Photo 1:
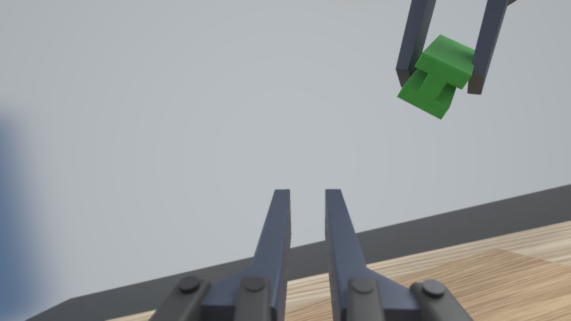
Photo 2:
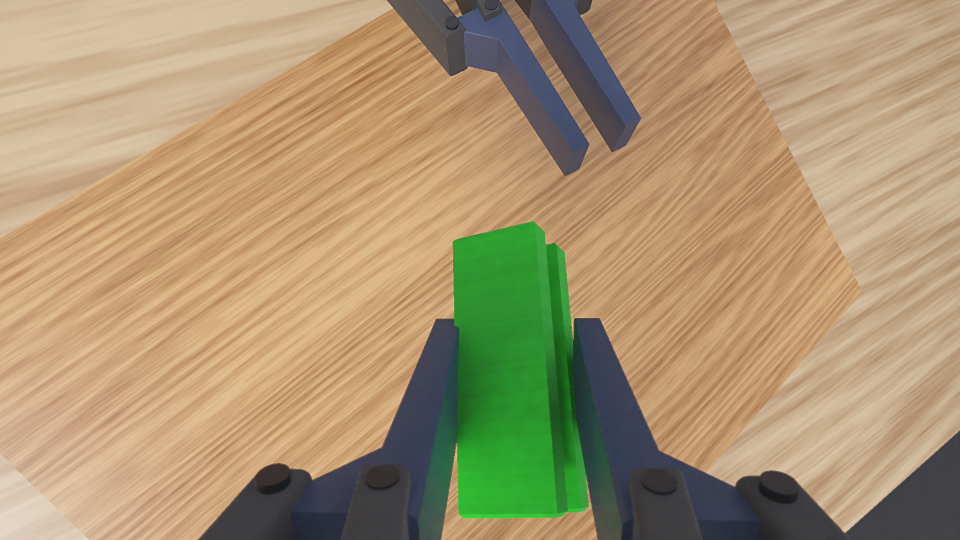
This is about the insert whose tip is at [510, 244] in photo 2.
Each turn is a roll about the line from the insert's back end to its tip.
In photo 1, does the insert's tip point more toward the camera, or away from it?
Toward
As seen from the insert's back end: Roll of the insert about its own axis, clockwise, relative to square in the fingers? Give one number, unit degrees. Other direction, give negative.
-23
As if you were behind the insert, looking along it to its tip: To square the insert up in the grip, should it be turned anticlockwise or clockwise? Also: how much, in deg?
23 deg clockwise
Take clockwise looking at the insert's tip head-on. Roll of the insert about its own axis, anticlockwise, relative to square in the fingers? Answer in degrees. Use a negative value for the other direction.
-23
